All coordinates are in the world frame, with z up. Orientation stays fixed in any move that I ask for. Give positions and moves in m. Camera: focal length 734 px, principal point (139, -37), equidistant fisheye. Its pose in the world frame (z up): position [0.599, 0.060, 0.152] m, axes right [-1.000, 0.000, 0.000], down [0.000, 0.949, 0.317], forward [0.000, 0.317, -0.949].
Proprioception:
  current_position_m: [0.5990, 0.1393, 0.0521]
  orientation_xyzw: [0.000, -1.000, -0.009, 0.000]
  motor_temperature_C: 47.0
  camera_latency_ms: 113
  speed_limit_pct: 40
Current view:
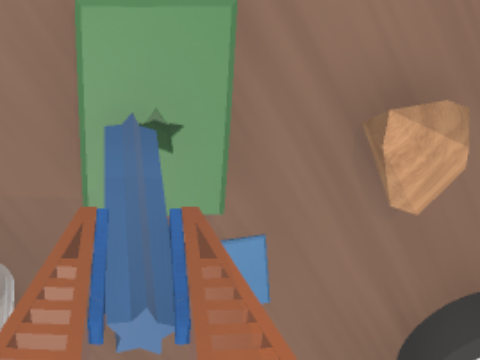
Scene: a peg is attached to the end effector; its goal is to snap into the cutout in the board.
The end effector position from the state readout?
[0.5990, 0.1393, 0.0521]
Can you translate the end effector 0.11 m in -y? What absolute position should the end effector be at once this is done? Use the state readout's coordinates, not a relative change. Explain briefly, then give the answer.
Now at [0.5990, 0.1393, 0.0521]
Move by [0.0000, -0.1100, 0.0000]
x: 0.5990 + 0.0000 = 0.5990
y: 0.1393 - 0.1100 = 0.0293
z: 0.0521 + 0.0000 = 0.0521
Answer: [0.5990, 0.0293, 0.0521]
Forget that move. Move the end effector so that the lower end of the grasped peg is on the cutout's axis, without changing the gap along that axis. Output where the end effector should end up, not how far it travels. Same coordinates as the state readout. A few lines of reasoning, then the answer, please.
Now at [0.5990, 0.1393, 0.0521]
Move by [-0.0054, -0.0001, 0.0000]
x: 0.5990 - 0.0054 = 0.5936
y: 0.1393 - 0.0001 = 0.1392
z: 0.0521 + 0.0000 = 0.0521
Answer: [0.5936, 0.1392, 0.0521]
